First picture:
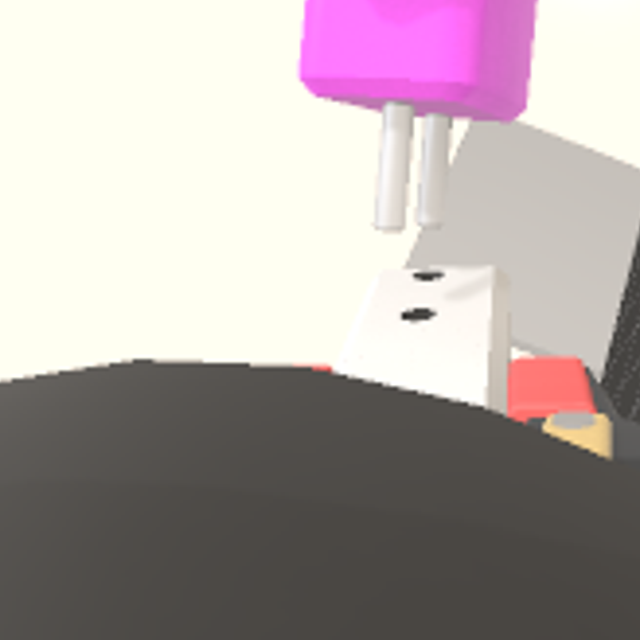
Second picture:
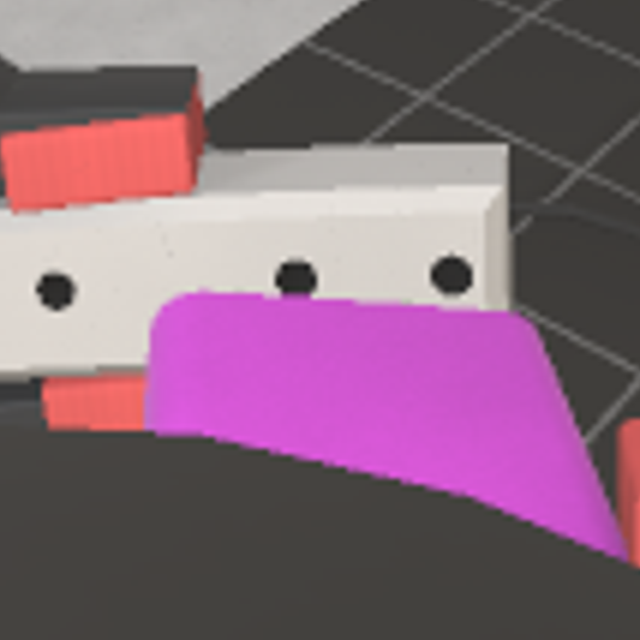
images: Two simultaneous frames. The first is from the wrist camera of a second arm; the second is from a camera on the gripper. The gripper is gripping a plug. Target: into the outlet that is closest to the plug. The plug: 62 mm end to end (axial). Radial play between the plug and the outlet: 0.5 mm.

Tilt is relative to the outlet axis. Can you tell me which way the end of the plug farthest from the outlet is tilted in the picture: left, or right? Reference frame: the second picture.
Right

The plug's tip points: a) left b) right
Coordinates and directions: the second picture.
a

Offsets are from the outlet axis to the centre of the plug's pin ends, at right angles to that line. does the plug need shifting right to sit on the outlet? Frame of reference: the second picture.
yes

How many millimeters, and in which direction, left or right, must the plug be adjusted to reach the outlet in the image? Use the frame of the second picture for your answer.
4.8 mm, right

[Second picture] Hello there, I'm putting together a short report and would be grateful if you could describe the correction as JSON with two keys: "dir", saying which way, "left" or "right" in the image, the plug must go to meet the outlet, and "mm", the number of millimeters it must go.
{"dir": "right", "mm": 4.8}

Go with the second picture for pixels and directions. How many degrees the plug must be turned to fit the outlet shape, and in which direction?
12° counterclockwise

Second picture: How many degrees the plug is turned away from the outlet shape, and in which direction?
12° clockwise

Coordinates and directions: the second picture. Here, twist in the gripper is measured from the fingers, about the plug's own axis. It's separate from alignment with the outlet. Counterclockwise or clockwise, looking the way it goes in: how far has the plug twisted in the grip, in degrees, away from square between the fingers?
clockwise, 13 degrees

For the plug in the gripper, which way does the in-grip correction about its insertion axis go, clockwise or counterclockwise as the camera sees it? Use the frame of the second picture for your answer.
counterclockwise

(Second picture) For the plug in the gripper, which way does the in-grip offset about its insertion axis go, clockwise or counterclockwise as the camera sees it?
clockwise

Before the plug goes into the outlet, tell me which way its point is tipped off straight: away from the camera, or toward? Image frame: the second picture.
Toward
